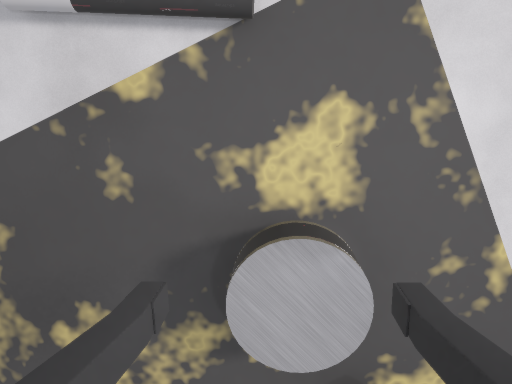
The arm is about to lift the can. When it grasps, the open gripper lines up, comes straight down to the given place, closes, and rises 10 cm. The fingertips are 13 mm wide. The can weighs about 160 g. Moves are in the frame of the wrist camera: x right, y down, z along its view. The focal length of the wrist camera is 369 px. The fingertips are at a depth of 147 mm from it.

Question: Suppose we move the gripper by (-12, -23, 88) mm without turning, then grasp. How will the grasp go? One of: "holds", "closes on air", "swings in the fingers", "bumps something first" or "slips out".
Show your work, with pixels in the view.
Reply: Open fingertips: (182, 222) and (321, 221)
Their height above the table: 4 mm
Way in: a finger hits the can at (329, 248).
Answer: bumps something first
